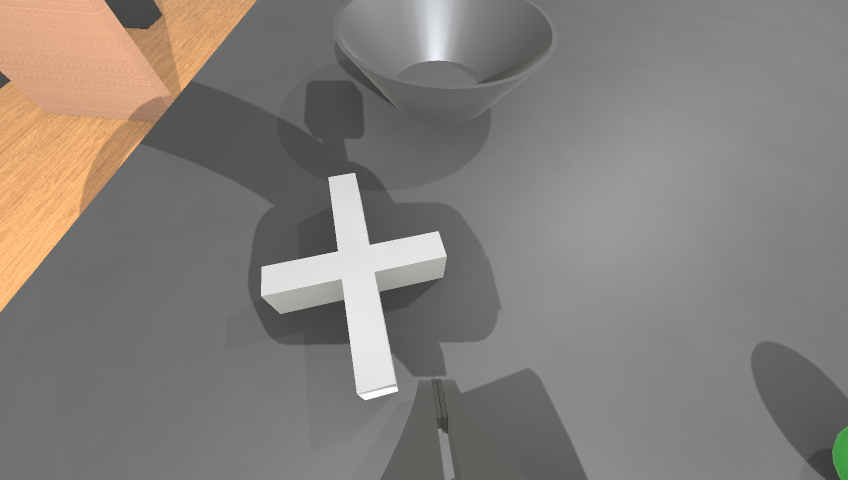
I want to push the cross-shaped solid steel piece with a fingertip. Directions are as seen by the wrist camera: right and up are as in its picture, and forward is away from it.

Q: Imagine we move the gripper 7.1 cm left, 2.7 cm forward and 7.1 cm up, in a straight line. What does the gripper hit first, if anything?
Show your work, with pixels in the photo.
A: Path of the gripper's tip: [436, 385] to [303, 231]
Height above the table: 0.8 cm to 2.1 cm
After 1.2 cm, a finger hits the cross-shaped solid steel piece at [394, 383].
Answer: The cross-shaped solid steel piece

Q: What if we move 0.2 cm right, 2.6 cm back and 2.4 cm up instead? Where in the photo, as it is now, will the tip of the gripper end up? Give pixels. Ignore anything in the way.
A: [443, 355]

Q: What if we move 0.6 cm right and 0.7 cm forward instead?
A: [448, 379]

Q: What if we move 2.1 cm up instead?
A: [436, 340]
